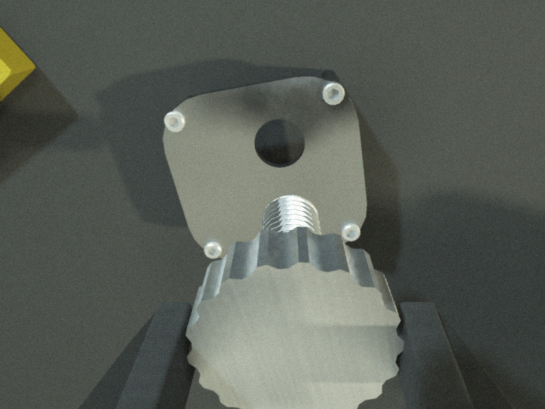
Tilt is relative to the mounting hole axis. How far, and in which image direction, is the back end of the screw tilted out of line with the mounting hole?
2° to the right

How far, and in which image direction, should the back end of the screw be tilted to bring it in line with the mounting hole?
2° to the left

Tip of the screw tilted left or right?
Left

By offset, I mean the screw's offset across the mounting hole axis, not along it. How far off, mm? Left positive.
-4.1 mm

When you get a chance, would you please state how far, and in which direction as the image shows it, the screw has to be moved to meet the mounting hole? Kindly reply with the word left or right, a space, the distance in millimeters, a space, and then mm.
left 4.1 mm

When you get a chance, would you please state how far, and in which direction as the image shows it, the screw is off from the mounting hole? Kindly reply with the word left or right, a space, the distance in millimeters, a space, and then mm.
right 4.1 mm

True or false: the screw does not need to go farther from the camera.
True

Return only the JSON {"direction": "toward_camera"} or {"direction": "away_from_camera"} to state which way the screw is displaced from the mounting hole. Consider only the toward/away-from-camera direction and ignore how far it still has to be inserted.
{"direction": "away_from_camera"}

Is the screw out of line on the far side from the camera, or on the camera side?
On the far side from the camera, 5.9 mm.
